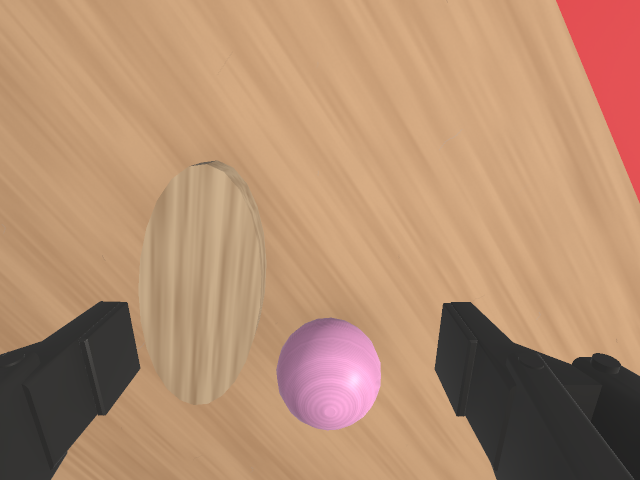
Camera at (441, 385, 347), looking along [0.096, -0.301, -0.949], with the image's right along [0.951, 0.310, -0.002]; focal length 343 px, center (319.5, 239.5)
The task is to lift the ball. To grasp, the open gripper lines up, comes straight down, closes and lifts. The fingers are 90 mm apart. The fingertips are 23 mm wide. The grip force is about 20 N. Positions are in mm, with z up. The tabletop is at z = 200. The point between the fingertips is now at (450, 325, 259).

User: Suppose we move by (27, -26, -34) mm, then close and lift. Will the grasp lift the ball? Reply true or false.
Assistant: true

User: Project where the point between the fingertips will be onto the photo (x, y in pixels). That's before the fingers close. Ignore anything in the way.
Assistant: (337, 357)

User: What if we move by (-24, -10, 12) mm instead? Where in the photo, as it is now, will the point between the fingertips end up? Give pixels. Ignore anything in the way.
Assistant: (186, 368)

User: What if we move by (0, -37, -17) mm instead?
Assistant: (262, 391)

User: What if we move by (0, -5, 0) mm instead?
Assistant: (282, 348)
